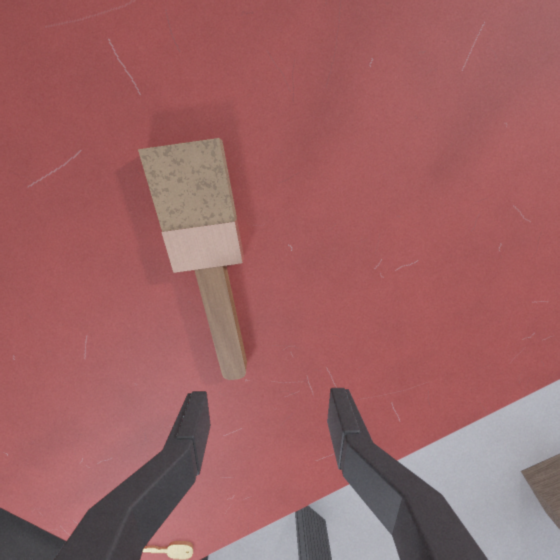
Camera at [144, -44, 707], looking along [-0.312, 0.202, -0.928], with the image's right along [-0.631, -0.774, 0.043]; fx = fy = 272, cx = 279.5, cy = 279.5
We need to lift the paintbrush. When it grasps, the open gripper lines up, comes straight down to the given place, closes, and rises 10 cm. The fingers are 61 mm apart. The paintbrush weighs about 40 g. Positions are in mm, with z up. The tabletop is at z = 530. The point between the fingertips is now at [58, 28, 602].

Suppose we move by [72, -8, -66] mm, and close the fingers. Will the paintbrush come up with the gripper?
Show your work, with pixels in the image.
Open fingertips: [158, 257] and [253, 256]
Their height above the table: 6 mm
Way in: clear.
The fingers overlap it by 7 mm from their tips.
Width at the pads: 45 mm
Once gripped, the pads press on it head-on.
Weight: about 40 g
Center of mass: [208, 258], 1 mm horizontally from the middle of where it's gripped
The pads can hold that.
Answer: Yes

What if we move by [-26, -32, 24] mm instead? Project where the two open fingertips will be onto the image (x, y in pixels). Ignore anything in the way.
[294, 451] and [432, 446]

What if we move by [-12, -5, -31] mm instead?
[238, 374] and [335, 372]

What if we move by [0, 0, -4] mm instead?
[211, 402] and [327, 398]

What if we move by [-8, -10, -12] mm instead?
[236, 389] and [346, 386]

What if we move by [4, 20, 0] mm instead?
[175, 423] and [292, 419]

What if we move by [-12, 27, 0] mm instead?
[189, 446] and [301, 442]
